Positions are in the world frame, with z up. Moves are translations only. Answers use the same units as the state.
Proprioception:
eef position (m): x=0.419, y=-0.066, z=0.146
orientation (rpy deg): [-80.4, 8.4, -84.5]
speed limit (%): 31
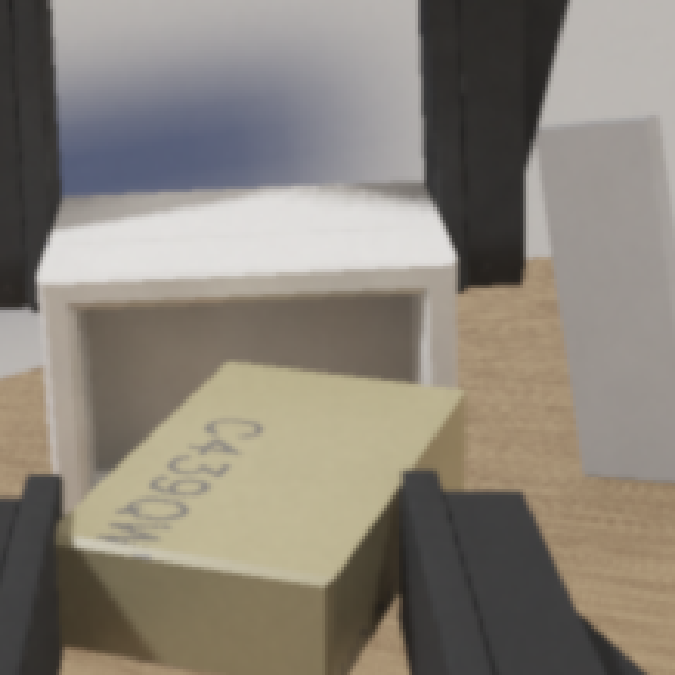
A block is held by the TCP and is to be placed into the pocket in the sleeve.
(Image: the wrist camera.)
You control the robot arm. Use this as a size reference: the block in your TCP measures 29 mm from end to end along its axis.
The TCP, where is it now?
x=0.419, y=-0.066, z=0.146
